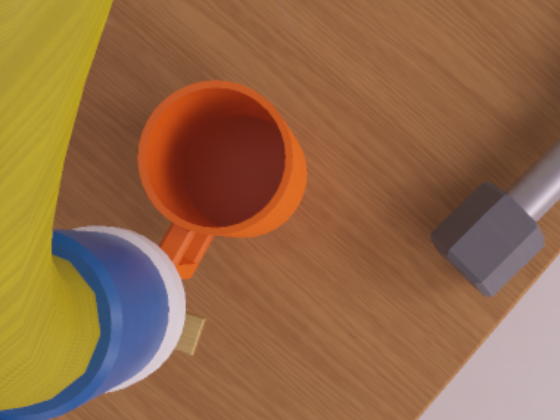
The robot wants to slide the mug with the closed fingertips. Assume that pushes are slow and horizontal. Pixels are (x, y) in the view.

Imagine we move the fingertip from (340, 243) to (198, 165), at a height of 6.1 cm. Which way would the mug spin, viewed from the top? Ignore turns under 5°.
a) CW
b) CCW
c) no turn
c
